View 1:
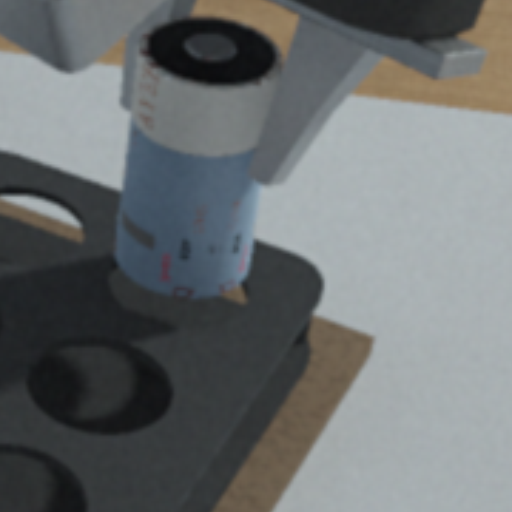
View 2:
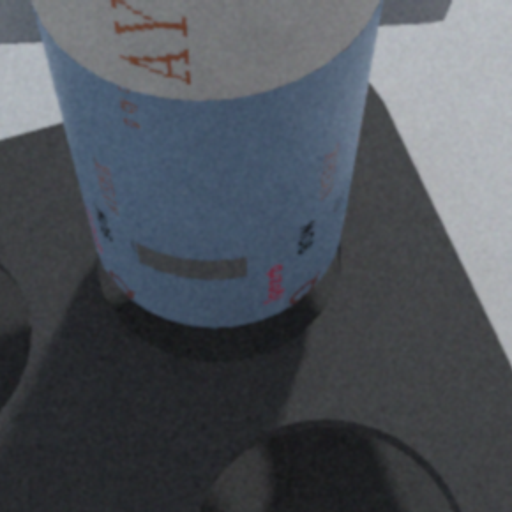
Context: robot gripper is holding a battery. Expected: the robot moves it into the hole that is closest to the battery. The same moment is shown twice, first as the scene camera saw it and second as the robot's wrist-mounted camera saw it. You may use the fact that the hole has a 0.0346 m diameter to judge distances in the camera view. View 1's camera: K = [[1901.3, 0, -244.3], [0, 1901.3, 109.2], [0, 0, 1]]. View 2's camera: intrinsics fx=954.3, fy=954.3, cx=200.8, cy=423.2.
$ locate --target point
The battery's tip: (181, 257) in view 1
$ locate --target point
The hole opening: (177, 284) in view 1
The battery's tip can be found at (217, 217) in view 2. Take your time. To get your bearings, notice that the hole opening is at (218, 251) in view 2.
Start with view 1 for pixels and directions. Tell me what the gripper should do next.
It's lined up and straight, so push it straight in.
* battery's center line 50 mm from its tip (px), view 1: (205, 90)
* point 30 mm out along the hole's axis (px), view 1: (191, 188)
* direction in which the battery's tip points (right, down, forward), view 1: [0.01, 0.83, 0.55]
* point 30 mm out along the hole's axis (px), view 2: (212, 109)
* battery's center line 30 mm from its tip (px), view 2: (210, 53)
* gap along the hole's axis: 8.8 mm
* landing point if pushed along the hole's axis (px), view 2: (218, 252)
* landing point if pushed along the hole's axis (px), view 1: (177, 284)

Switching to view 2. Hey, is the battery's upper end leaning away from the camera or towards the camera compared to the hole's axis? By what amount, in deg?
0.0°
